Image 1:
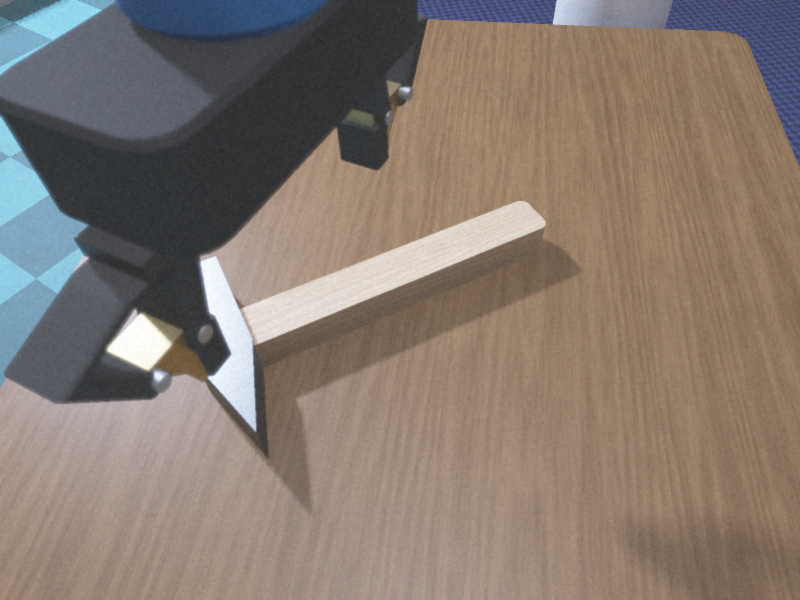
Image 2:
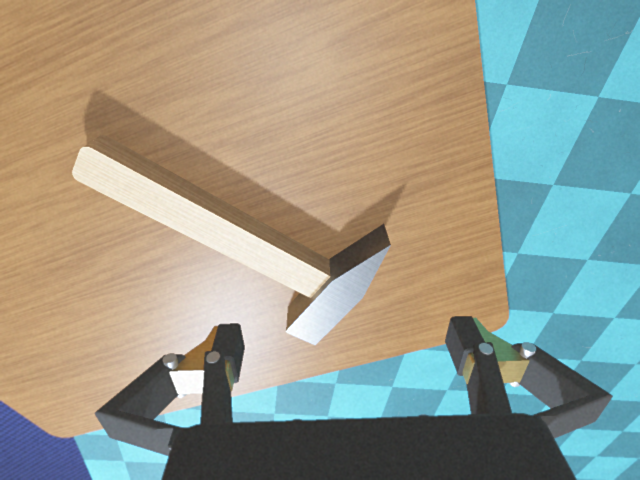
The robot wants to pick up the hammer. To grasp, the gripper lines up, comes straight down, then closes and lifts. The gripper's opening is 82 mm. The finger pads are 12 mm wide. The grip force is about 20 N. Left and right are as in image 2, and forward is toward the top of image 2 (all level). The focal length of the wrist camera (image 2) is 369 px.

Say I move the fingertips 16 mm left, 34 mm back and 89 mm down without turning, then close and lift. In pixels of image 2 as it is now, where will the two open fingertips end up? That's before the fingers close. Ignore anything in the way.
(245, 267) and (370, 264)

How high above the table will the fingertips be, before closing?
11 mm

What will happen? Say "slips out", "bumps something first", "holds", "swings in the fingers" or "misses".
bumps something first
